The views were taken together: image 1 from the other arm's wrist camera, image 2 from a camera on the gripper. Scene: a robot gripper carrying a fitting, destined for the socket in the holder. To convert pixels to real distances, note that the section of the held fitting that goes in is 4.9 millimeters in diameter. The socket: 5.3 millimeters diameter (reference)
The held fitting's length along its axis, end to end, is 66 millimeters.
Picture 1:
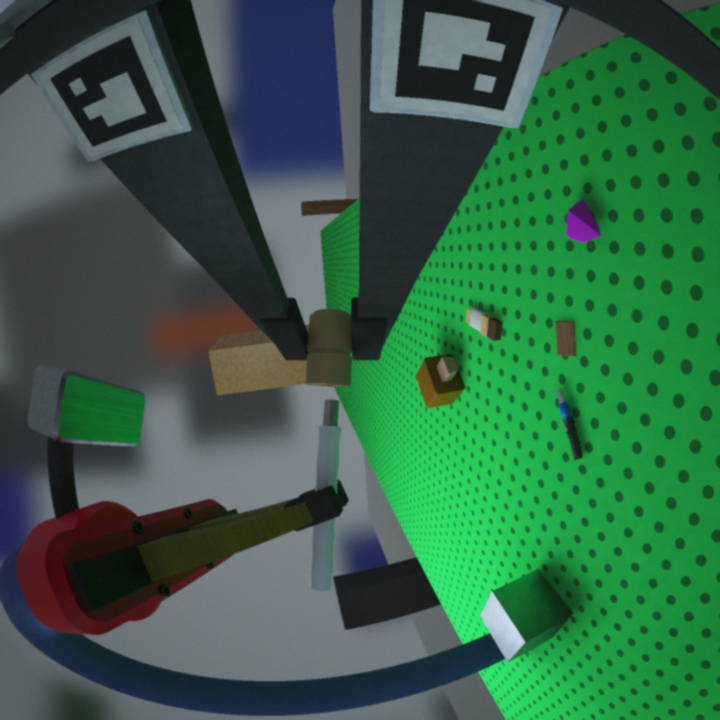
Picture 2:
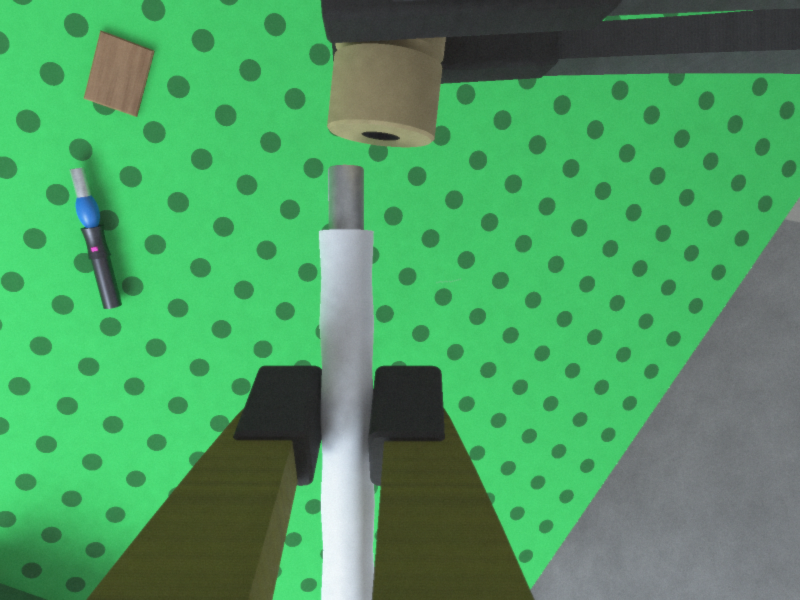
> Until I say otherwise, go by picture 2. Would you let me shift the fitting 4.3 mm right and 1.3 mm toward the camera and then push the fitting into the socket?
No. Swing the fitting's back end 6° left, pivoting on its tip. Then make that move, and push it straight in.
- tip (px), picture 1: [332, 400]
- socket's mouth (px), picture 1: [328, 385]
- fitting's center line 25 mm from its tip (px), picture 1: [327, 474]
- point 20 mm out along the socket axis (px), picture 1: [325, 447]
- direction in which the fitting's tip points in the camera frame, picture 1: [0.06, -0.97, 0.25]
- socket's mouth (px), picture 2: [380, 136]
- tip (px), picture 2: [346, 167]
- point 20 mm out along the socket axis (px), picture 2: [365, 282]
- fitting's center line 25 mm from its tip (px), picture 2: [347, 348]
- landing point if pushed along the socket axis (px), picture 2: [349, 134]
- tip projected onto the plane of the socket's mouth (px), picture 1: [332, 386]
